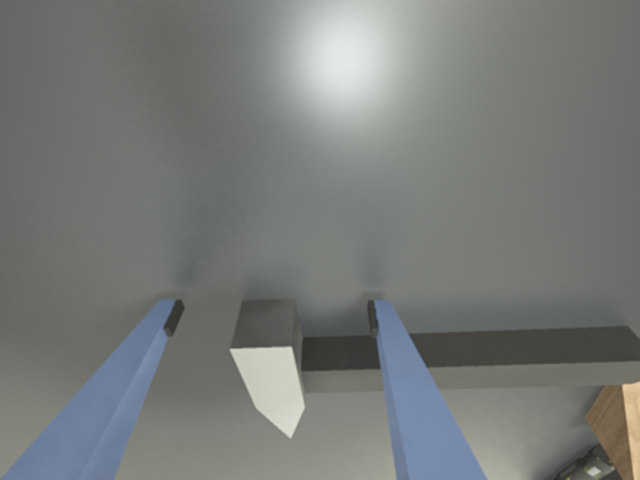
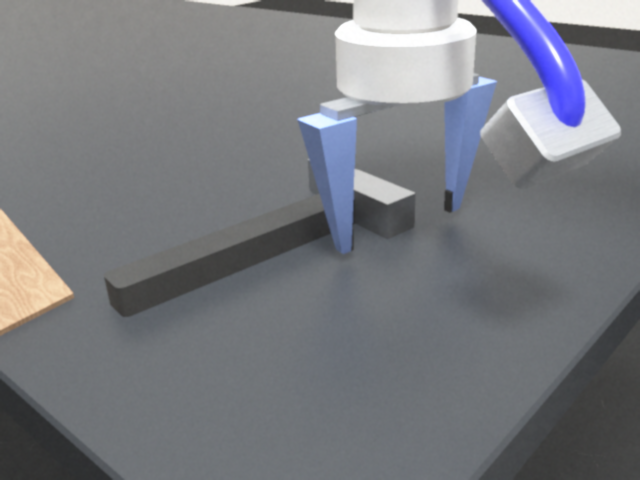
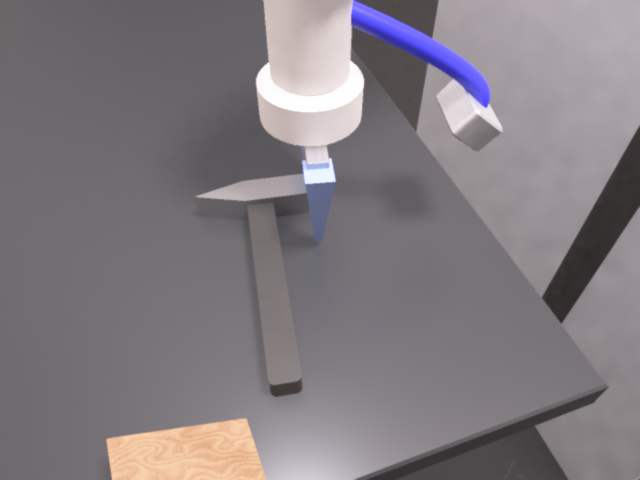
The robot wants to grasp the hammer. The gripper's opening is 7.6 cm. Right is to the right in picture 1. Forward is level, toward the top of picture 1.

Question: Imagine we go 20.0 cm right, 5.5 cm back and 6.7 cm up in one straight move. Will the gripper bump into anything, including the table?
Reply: Yes
